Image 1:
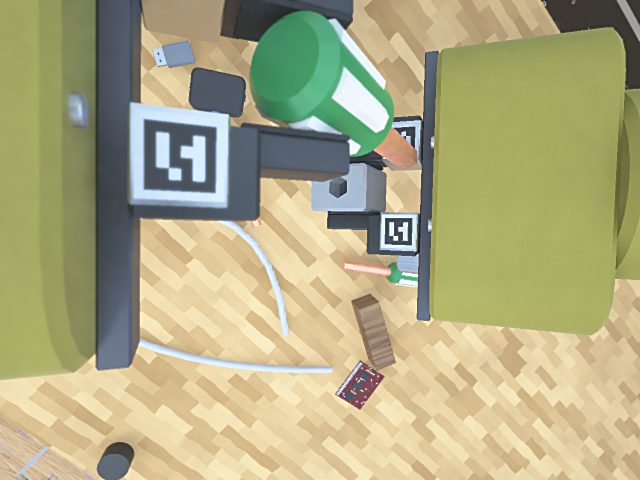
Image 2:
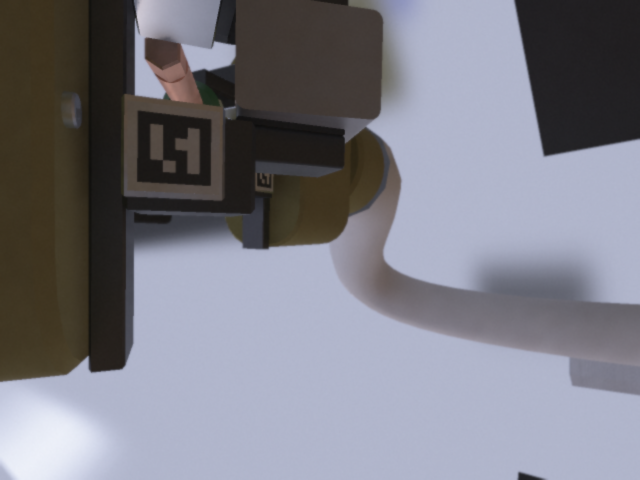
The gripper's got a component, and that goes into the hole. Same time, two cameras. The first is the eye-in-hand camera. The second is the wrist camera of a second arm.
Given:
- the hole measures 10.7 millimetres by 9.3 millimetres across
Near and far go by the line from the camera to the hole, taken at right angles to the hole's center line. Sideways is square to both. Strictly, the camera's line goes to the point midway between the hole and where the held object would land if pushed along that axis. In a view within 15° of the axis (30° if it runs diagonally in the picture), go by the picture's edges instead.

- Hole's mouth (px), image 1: x=338, y=187
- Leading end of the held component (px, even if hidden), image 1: x=407, y=158
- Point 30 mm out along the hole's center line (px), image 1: x=305, y=179
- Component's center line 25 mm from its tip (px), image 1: x=389, y=143
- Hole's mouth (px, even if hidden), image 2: x=289, y=104
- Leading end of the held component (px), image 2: x=162, y=49
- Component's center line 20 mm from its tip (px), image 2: x=176, y=77
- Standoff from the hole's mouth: 0.3 mm
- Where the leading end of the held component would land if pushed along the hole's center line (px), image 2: x=161, y=48
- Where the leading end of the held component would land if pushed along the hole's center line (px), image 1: x=407, y=158
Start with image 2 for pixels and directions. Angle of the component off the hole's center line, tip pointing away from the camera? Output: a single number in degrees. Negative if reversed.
-2.2
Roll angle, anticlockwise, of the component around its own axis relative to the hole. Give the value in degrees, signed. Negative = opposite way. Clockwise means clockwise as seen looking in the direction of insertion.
0.0
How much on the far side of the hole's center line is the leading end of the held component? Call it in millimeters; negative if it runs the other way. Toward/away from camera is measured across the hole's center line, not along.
15.0
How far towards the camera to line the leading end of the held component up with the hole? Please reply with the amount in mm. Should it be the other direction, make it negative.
15.0
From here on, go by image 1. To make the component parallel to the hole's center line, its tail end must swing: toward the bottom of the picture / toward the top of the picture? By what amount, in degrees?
2.1° down
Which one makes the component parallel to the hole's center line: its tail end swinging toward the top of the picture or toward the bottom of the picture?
Down
